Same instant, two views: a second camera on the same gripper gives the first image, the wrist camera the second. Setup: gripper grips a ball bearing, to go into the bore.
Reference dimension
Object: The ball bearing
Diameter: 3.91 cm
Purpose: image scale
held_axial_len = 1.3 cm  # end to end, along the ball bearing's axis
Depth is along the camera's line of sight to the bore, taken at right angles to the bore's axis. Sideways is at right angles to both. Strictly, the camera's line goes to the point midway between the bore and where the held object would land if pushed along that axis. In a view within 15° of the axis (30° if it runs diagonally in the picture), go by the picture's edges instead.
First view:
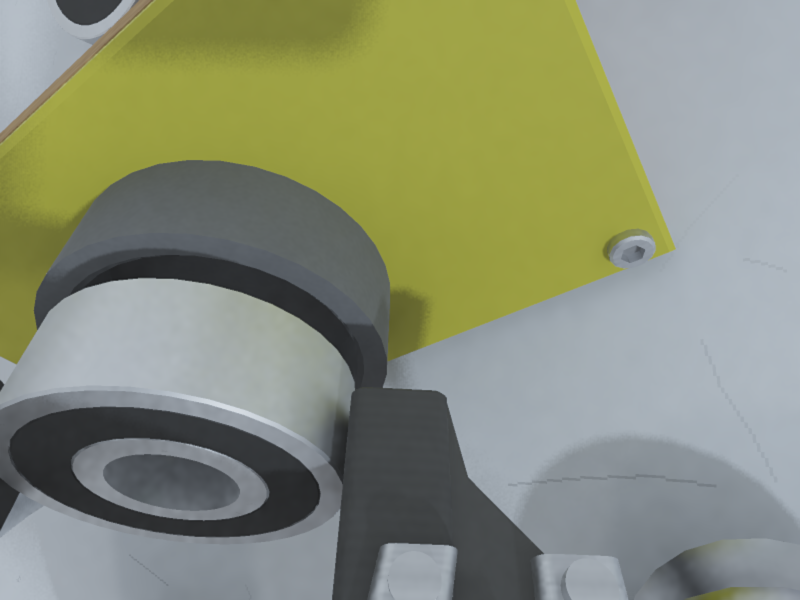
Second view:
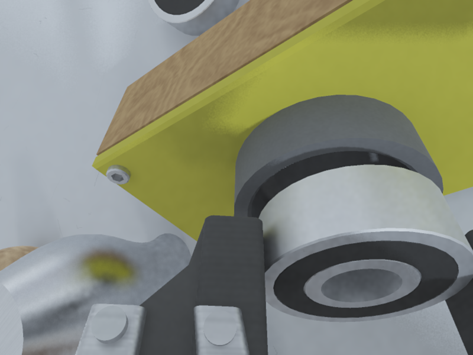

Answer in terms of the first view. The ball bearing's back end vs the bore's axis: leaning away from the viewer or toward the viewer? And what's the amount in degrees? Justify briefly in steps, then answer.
Leading end at (204, 384)
10 mm back along its center line: (182, 456)
If it were straight, that would be at (182, 456)
The difference has a component of 0.0 px away from the viewer
At about 3.74 px/mm, that's 0.0 / 3.74 = 0.0 mm
Its back end leans asin(0.0 / 10) = 0° that way
Final answer: 0°
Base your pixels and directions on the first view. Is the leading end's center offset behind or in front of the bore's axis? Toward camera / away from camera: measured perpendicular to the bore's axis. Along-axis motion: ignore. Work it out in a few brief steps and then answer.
The first view: leading end at (204, 384), bore at (219, 361)
The second view: leading end at (345, 227), bore at (332, 213)
Let g be the gap along the axis, d the offset away from the first view's camera, and s the offset to the right in the first view
s ≈ -1.0 mm
In the first view it looks 3.3 mm out along the axis: 0.83 g + 0.55 d = 3.3
In the second view it looks 2.0 mm across the axis (right is positive): -0.68 d + 0.73 s = 2.0
Solving: g = 6.6 mm, d = -4.0 mm
Final answer: in front
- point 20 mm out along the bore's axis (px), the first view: (178, 498)
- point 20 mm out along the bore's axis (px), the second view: (351, 294)
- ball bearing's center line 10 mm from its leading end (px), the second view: (356, 270)
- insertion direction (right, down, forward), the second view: [0.02, -0.74, 0.68]
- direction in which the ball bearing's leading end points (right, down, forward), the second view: [0.02, -0.74, 0.68]
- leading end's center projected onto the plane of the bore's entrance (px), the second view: (339, 203)
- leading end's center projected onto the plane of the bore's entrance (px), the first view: (217, 343)
